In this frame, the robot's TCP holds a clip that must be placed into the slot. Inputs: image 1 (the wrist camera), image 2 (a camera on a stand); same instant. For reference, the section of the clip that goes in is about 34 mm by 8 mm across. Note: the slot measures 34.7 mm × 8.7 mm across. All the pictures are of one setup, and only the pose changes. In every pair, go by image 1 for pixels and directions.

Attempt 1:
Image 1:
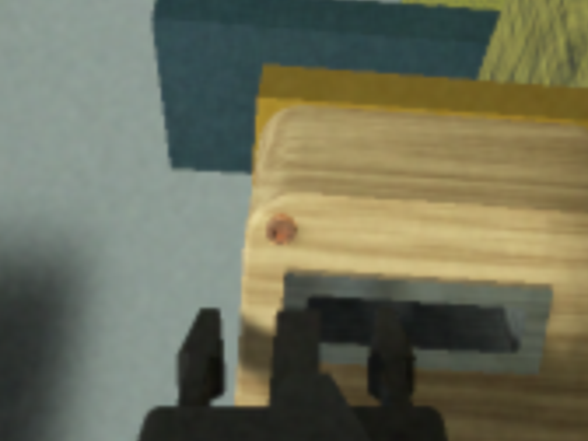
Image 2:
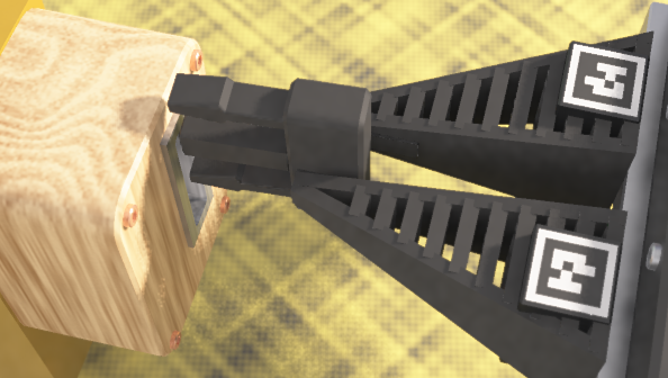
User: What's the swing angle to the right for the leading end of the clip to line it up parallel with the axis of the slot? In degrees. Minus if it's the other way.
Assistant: 0
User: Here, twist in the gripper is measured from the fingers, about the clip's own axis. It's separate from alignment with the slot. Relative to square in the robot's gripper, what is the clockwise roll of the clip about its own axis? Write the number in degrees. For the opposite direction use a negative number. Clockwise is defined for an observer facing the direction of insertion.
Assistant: 0
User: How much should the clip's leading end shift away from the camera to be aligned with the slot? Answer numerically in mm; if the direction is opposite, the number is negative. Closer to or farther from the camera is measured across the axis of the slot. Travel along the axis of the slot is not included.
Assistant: 1.5
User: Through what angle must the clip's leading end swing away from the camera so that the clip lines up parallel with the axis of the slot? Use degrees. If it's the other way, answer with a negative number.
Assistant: -3
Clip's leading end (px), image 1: (298, 331)
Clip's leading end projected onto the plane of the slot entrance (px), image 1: (298, 326)

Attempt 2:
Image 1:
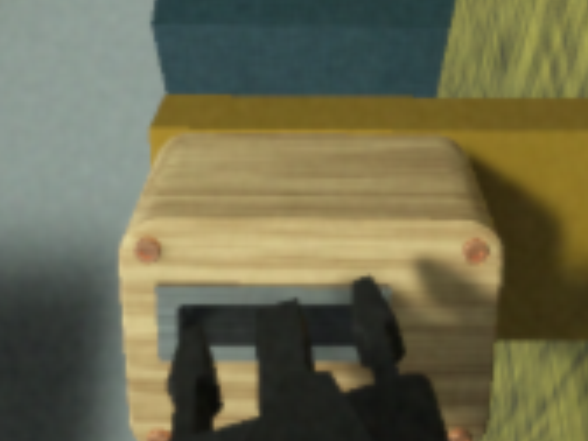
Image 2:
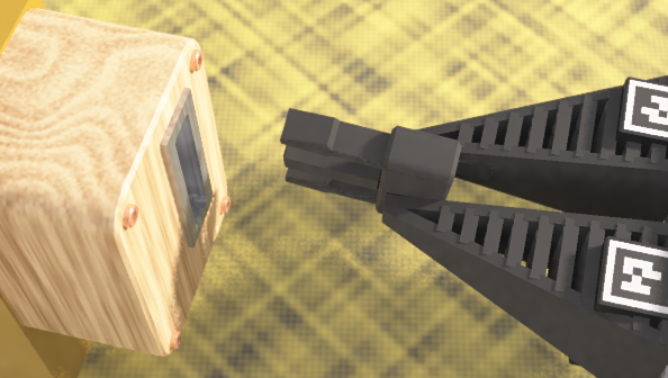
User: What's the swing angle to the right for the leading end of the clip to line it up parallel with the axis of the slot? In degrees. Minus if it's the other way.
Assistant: 5
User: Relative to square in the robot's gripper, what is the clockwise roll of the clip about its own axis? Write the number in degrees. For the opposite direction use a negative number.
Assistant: -15
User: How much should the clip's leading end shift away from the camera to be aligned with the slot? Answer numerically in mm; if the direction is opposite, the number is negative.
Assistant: 14.4
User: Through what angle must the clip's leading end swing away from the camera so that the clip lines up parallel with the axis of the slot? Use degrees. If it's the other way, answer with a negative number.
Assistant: -1
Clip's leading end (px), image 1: (283, 322)
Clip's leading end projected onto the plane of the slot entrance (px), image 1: (287, 256)

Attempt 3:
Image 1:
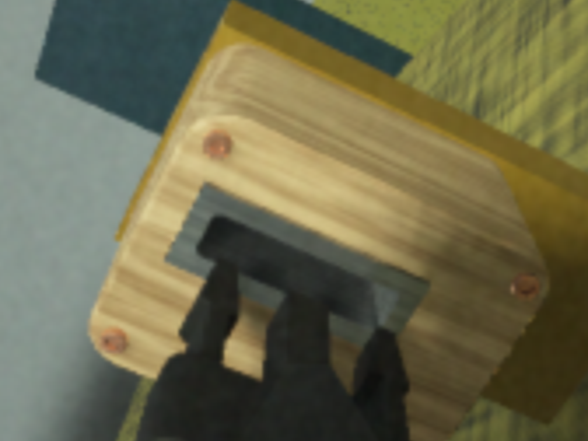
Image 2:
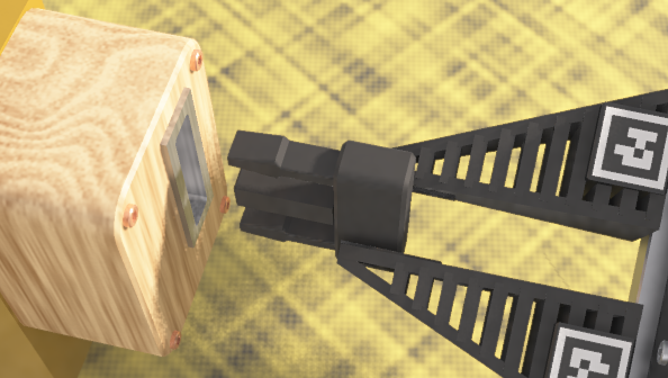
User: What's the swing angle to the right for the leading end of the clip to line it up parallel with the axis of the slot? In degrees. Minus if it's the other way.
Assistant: 0
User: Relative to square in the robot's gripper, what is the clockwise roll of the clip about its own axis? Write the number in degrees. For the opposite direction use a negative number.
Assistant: 27
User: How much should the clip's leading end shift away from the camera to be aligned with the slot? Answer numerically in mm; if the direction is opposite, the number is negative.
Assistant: 0.0
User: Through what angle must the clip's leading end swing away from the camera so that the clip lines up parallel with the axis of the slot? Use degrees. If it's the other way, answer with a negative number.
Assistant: 0
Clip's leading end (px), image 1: (297, 315)
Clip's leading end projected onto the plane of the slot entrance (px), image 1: (298, 274)
